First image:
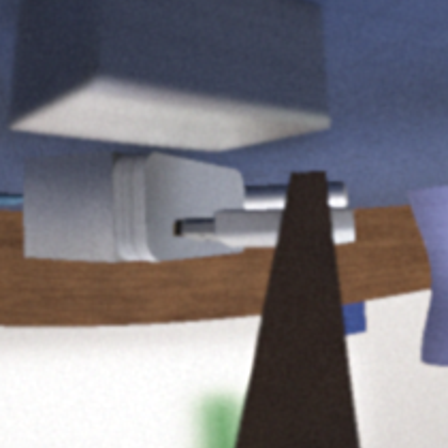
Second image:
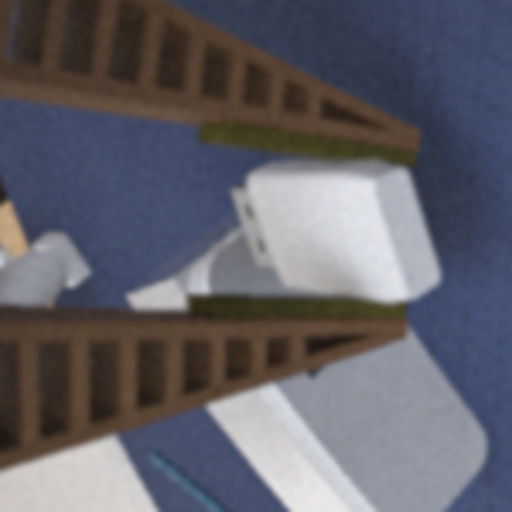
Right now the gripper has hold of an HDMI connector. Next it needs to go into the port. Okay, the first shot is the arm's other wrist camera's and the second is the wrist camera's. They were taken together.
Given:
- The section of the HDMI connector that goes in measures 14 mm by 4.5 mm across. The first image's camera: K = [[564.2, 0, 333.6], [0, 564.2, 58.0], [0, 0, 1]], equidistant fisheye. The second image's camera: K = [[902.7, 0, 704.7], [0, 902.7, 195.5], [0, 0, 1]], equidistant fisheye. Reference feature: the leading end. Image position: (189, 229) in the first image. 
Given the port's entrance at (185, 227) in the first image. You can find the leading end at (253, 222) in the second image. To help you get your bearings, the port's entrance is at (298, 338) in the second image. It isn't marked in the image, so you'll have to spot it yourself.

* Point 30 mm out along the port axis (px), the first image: (274, 224)
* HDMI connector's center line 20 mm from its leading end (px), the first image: (264, 228)
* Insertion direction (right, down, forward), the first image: [-0.97, 0.14, 0.22]
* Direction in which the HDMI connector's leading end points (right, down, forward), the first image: [-1.00, 0.06, 0.02]
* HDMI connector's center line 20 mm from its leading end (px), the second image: (315, 226)
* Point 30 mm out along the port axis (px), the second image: (375, 327)
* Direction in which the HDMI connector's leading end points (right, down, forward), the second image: [-0.85, -0.01, 0.53]
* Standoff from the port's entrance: 15.1 mm
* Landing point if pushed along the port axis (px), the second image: (222, 235)
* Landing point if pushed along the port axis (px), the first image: (142, 230)
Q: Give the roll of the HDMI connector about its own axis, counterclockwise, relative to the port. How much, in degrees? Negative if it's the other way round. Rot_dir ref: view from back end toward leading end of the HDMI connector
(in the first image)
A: -9
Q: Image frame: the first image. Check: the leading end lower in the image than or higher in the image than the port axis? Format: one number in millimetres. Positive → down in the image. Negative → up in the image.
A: 0.6
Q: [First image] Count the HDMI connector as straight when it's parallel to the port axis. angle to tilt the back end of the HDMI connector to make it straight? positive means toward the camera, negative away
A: +13°
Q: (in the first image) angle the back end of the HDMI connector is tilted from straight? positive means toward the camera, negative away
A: -13°
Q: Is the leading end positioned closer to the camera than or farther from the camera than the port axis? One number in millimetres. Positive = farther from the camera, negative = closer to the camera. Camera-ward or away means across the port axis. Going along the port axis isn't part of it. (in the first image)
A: -24.2
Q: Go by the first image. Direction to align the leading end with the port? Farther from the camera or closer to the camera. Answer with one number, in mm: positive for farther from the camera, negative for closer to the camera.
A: 24.2
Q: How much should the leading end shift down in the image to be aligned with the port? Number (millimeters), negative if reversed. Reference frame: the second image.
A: 22.1
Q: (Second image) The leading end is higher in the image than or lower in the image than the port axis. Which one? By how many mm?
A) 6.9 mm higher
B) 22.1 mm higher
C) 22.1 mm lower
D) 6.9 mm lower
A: B
